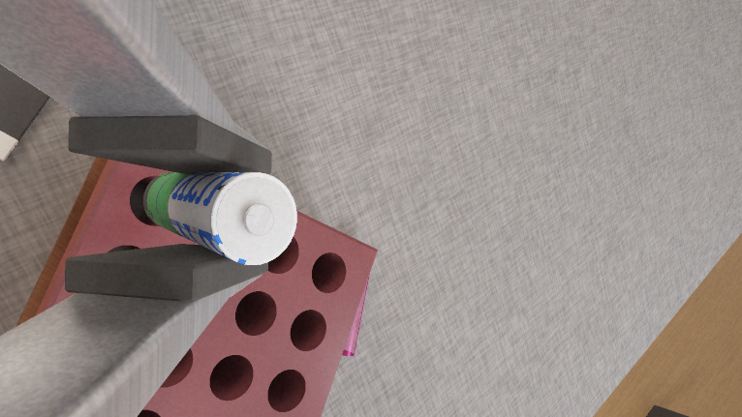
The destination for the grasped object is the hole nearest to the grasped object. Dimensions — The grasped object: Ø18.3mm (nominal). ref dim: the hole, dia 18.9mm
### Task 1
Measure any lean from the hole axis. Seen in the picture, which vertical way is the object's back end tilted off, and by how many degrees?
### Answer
Down, 3.6°
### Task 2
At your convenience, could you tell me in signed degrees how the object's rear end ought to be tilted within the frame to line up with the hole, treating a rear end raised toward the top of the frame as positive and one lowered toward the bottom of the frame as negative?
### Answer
+3.6°
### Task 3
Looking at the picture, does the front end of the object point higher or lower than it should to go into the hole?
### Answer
higher
